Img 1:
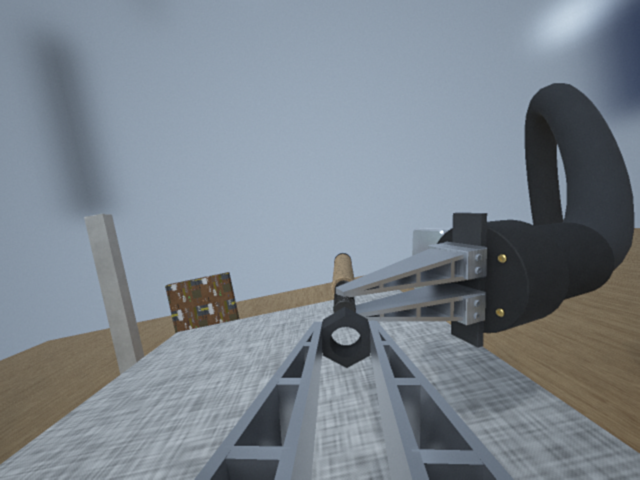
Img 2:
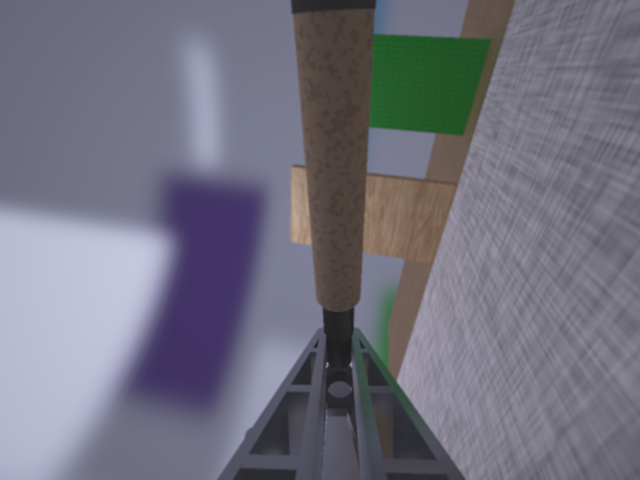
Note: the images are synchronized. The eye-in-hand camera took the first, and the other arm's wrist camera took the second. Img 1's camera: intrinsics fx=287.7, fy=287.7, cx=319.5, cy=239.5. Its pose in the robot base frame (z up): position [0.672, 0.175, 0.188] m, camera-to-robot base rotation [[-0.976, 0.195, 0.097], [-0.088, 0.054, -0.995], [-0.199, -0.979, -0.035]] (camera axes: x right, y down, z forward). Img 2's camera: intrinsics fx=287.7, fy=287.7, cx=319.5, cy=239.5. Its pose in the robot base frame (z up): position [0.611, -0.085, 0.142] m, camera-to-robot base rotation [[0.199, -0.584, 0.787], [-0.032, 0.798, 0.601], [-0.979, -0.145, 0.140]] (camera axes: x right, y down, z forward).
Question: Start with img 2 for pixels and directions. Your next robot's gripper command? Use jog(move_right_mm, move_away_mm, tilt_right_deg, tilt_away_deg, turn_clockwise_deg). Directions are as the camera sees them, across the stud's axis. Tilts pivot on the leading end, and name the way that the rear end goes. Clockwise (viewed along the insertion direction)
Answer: jog(0.0, 0.2, 0, 0, 0)
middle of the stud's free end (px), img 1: (344, 311)
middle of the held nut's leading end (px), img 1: (345, 331)
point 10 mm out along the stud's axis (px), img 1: (344, 319)
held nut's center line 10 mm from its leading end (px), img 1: (345, 342)
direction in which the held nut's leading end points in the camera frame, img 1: [0.08, -0.14, 0.99]
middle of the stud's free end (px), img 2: (339, 357)
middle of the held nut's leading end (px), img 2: (339, 383)
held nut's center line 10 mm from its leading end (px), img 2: (339, 394)
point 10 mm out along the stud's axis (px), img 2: (339, 369)
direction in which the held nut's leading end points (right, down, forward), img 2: [-0.05, -0.80, -0.59]
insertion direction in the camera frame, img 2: [-0.05, -0.81, -0.59]
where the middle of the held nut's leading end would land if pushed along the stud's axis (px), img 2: (339, 357)
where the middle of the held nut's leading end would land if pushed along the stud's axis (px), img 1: (344, 311)
